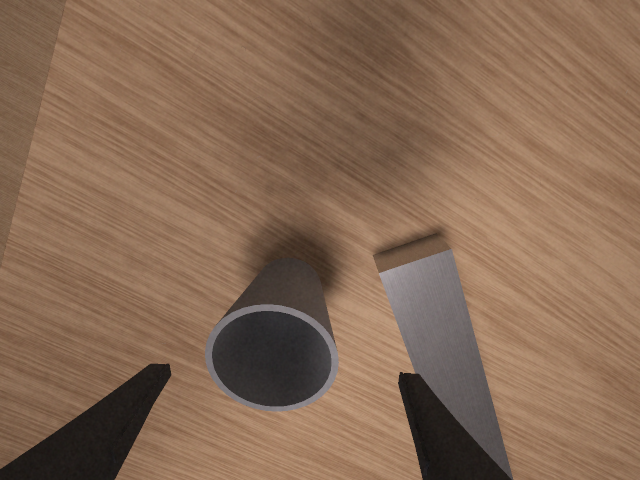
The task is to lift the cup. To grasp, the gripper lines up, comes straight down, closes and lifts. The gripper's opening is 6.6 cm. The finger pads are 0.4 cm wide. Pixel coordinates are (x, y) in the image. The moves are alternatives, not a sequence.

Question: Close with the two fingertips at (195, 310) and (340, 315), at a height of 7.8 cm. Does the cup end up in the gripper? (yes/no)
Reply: no

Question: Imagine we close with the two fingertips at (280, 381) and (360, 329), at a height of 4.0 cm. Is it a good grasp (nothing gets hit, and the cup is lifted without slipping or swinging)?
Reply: No
